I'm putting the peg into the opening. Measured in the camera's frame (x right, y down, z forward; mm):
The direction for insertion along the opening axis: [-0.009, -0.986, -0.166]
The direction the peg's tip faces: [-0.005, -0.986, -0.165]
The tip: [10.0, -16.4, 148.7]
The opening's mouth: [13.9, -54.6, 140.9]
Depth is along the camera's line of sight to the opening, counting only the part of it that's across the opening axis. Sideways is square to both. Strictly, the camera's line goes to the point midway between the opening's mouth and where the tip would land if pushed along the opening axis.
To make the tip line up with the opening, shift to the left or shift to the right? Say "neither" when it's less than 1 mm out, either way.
right
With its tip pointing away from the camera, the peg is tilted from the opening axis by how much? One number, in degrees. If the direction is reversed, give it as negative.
0
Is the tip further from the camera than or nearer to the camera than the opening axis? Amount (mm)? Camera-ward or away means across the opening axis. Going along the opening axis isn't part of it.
further, 1.0 mm
